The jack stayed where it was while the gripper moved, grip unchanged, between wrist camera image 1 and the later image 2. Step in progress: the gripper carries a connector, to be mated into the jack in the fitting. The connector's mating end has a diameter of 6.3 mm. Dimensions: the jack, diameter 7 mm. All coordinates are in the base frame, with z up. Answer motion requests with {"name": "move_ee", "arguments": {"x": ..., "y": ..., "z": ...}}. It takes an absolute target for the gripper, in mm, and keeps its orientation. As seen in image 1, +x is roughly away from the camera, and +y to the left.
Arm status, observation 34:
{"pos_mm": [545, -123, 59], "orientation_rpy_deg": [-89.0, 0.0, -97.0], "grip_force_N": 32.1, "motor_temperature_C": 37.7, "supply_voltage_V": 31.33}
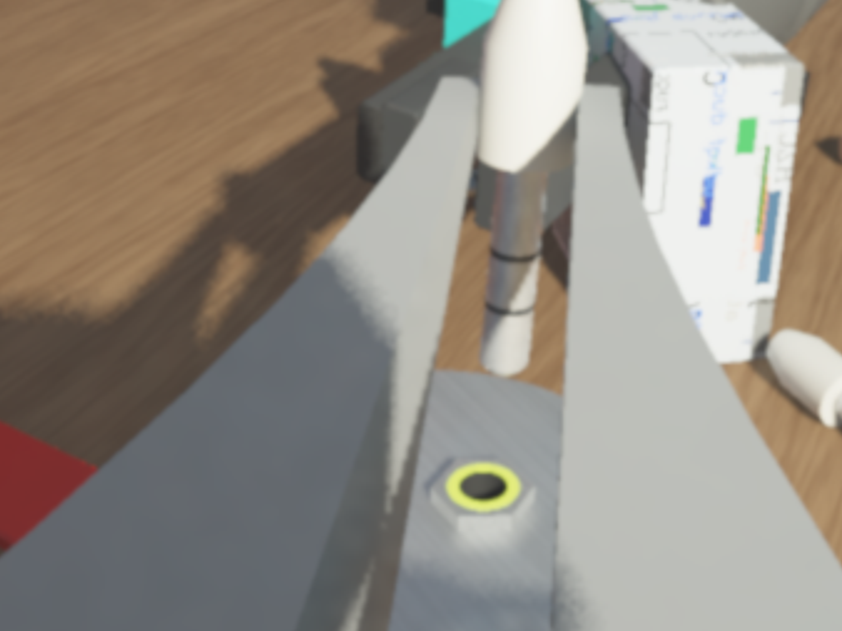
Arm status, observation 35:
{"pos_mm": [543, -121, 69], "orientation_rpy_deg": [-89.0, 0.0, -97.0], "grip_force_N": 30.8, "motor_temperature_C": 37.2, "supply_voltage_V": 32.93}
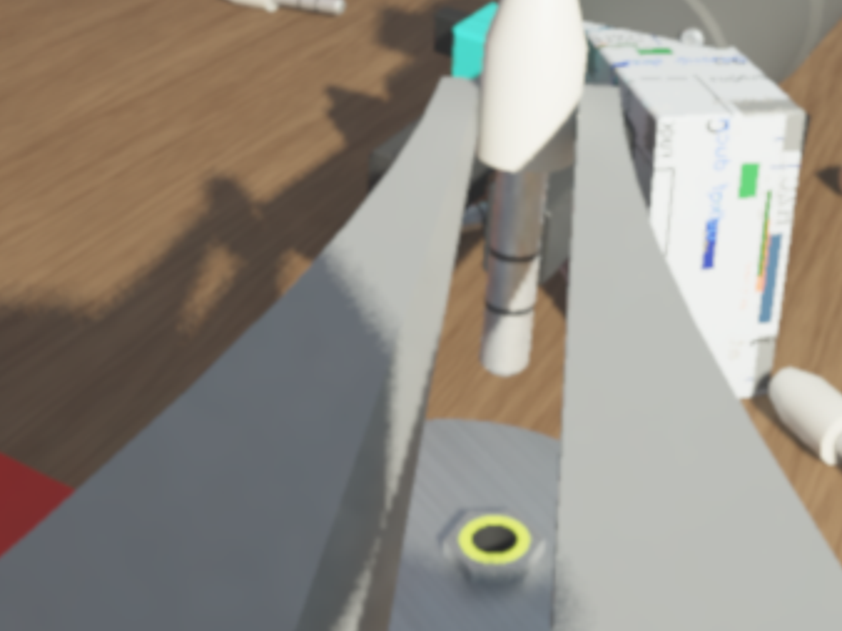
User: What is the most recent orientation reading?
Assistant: [-89.0, 0.0, -97.0]
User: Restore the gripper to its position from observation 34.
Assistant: {"name": "move_ee", "arguments": {"x": 545, "y": -123, "z": 59}}
